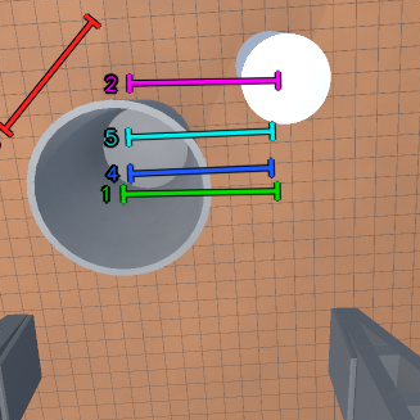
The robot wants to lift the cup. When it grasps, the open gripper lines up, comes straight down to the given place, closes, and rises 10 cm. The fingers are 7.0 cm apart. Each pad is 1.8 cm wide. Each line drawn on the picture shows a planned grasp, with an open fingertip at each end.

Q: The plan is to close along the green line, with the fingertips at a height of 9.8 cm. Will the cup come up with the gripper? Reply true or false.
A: false
